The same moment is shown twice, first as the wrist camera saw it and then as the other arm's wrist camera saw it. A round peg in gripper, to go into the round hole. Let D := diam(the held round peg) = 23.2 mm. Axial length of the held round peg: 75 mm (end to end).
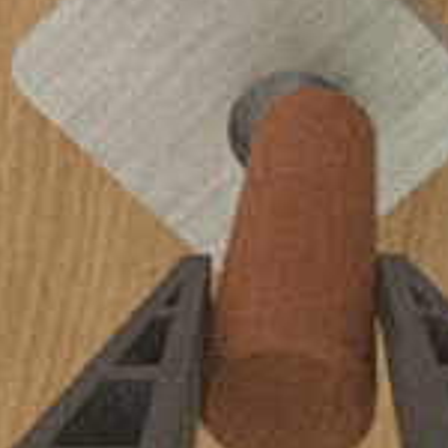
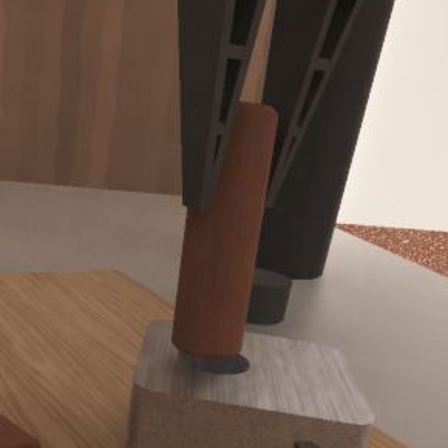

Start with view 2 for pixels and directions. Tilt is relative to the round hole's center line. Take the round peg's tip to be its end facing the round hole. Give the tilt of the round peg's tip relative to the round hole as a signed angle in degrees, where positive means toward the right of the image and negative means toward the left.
+3°
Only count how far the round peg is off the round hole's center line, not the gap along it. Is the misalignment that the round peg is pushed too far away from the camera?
No
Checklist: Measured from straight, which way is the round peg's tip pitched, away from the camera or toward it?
The tip is pitched 7° toward the camera.
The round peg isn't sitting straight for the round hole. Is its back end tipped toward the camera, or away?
Away
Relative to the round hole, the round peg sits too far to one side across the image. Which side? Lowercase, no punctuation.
left
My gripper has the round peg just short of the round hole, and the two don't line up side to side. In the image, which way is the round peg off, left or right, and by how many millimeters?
Left, 3.3 mm
